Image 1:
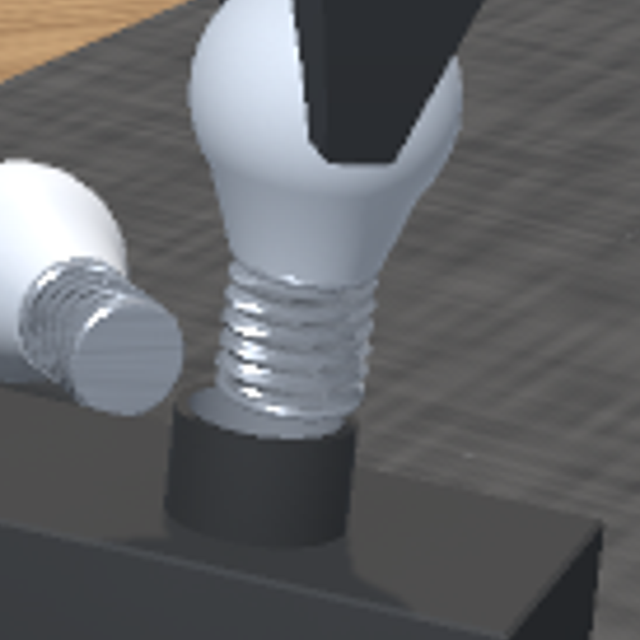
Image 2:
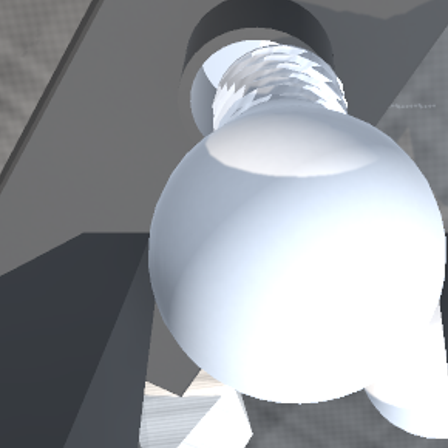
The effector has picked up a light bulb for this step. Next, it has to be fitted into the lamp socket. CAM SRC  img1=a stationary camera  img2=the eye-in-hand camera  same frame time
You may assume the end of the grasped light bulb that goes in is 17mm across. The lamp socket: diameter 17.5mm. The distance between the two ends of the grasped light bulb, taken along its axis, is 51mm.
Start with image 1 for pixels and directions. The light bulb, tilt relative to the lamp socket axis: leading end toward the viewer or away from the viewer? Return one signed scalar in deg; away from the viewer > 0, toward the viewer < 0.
4
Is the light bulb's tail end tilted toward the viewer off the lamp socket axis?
yes
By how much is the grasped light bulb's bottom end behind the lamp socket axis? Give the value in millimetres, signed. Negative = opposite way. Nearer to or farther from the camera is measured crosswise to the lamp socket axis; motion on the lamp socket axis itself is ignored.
-2.4
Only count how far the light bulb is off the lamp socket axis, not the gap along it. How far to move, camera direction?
2.4 mm away from the camera.
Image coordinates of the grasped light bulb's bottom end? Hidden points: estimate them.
[288, 393]
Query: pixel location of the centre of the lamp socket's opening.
[266, 411]
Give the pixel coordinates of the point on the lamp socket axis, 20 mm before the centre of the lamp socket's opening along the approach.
[284, 242]
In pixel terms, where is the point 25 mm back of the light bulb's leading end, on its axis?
[314, 186]
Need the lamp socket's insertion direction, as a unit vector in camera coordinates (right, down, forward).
[-0.07, 0.98, 0.20]
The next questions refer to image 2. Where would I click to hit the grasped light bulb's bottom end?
[278, 103]
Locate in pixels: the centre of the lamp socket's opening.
[257, 102]
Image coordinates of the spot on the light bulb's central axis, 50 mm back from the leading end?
[307, 339]
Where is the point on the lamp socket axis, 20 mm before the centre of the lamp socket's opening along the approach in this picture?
[251, 176]
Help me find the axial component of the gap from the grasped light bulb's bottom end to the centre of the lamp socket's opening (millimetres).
3.2 mm
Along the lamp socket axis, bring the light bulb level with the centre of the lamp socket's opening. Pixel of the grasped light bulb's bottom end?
[279, 92]
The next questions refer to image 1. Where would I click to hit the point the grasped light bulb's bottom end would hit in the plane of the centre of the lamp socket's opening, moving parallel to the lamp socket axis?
[285, 420]
